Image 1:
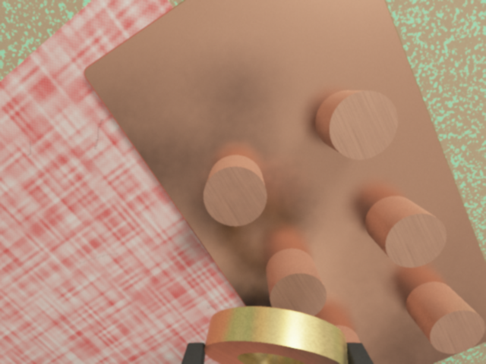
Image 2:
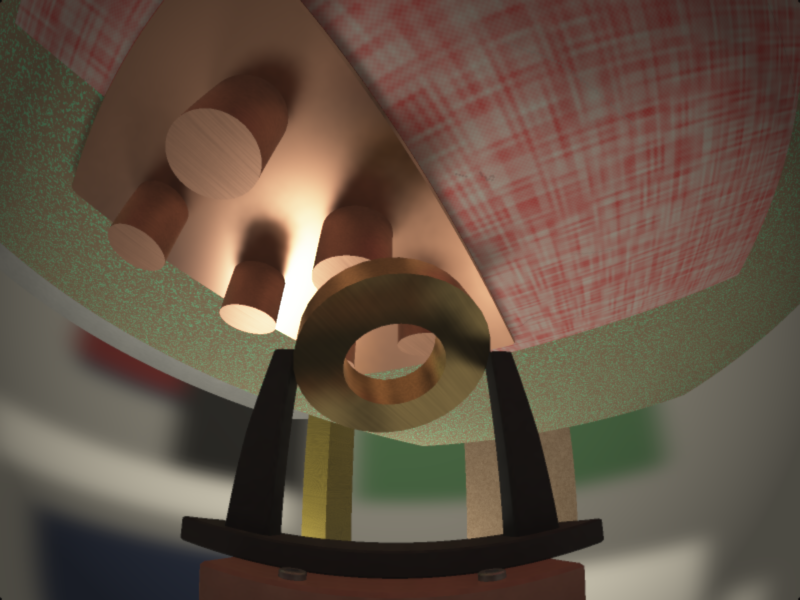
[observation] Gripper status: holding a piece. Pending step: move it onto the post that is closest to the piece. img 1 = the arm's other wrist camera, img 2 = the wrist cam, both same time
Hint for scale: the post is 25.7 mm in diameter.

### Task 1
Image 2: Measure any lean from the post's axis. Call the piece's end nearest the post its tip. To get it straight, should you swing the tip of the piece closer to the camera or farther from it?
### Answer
closer
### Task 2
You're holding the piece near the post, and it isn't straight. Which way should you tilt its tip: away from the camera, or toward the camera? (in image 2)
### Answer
toward
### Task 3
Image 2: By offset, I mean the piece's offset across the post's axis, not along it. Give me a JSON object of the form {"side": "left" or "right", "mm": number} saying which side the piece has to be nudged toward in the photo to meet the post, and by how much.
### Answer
{"side": "left", "mm": 12.7}
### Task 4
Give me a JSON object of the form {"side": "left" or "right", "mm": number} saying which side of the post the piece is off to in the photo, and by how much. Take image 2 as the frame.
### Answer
{"side": "right", "mm": 12.7}
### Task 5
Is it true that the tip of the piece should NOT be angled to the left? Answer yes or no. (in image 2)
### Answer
yes
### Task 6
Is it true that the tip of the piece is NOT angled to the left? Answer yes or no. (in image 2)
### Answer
no
